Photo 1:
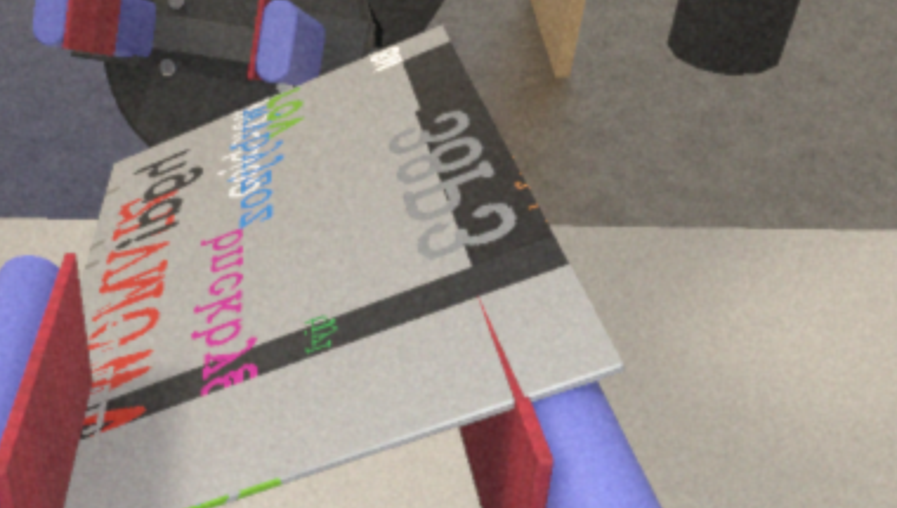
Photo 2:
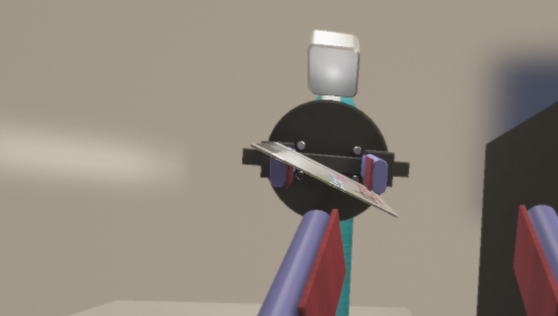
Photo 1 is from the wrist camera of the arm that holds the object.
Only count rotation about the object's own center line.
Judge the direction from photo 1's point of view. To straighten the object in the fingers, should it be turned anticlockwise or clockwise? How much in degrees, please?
Clockwise, 22.4°
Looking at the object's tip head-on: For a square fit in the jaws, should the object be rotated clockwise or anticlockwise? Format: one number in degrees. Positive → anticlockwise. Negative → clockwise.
22.4
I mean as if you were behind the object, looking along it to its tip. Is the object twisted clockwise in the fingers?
No
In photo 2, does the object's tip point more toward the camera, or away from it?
Toward
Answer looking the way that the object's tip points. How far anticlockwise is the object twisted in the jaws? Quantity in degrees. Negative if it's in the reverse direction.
22.4
